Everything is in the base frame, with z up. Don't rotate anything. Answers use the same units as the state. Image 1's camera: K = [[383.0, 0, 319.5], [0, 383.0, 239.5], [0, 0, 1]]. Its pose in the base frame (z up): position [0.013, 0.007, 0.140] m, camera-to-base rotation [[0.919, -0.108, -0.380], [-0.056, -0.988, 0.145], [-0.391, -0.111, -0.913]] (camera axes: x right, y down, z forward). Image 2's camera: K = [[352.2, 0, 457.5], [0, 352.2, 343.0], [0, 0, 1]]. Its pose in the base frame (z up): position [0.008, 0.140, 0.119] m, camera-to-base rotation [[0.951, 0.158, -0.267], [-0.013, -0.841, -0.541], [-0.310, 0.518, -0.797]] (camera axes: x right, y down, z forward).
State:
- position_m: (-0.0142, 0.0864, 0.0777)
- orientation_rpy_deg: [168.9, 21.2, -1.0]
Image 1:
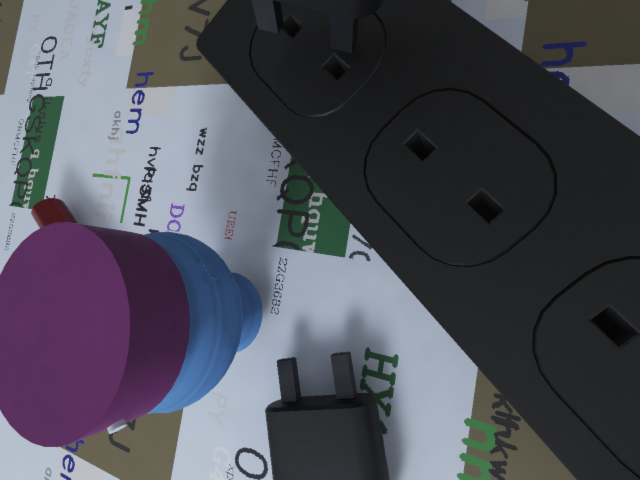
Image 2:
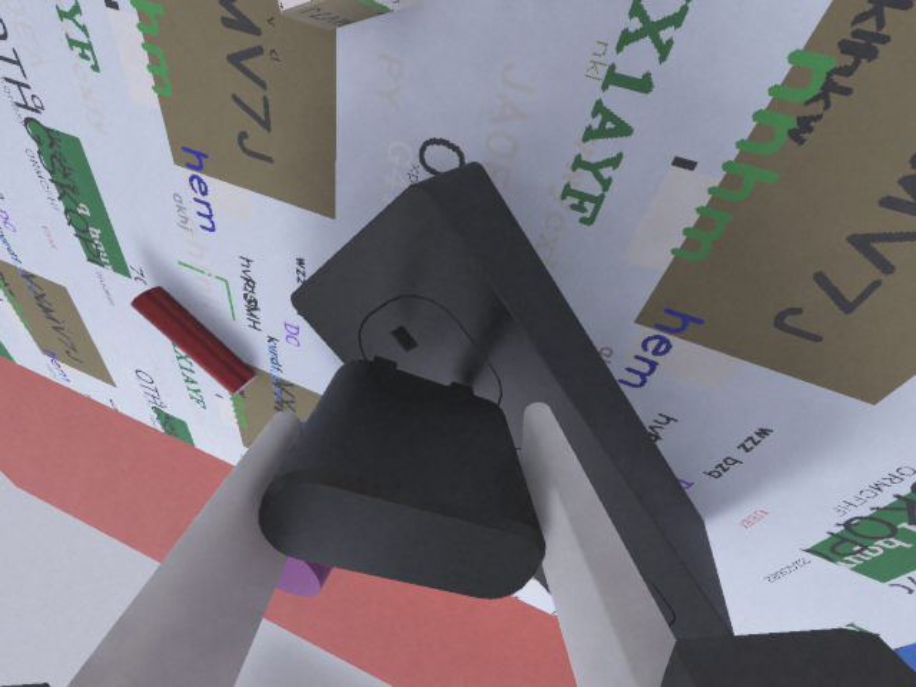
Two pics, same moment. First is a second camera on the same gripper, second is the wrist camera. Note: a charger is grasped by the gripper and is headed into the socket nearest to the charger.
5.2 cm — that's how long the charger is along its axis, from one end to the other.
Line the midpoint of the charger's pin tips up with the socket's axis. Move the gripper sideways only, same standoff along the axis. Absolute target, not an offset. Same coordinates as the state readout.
(-0.0143, 0.0864, 0.0777)

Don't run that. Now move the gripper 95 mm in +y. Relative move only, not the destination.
(0.0000, 0.0950, 0.0000)
